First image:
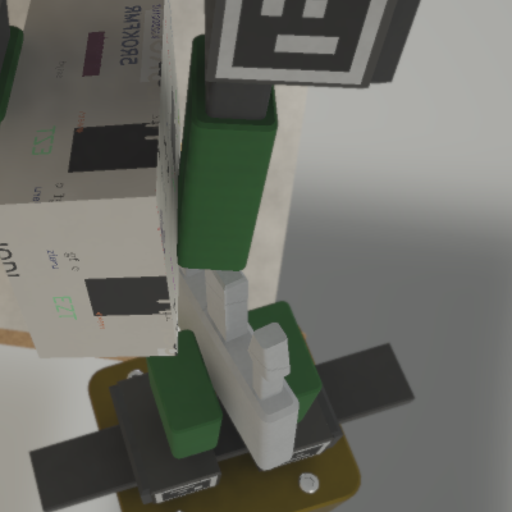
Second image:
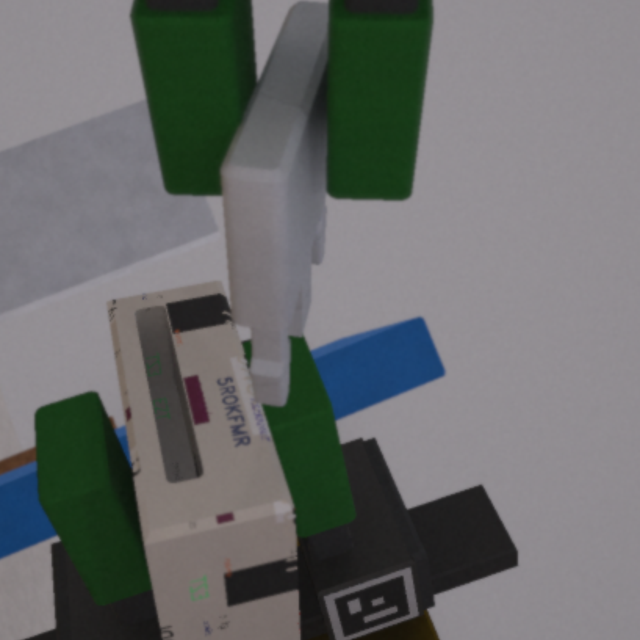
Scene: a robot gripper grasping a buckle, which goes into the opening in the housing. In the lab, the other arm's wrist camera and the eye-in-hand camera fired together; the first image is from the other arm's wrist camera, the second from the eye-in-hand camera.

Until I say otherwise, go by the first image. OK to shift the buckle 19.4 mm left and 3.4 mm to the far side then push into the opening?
No. Swing the buckle's tail end 5 degrees to the near side, pivoting on its leading end. Roll it 26 degrees counterclockwise, as seen from its tail end. Then make that move, and slide it straight in.

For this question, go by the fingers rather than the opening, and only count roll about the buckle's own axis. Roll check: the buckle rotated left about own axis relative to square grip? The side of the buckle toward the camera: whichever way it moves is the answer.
No
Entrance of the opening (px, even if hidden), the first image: (99, 240)
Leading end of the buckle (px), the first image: (225, 267)
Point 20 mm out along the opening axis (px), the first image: (116, 314)
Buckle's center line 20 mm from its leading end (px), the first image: (227, 330)
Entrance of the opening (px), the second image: (165, 384)
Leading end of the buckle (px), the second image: (292, 320)
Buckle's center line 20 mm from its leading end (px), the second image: (290, 214)
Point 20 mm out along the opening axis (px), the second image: (149, 278)
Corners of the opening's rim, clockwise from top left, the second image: (133, 310), (164, 304), (204, 476), (167, 484)
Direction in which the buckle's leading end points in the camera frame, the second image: [0.02, 0.76, 0.65]
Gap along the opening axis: 6.9 mm
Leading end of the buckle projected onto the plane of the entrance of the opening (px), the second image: (293, 354)
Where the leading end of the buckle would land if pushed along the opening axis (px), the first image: (224, 239)
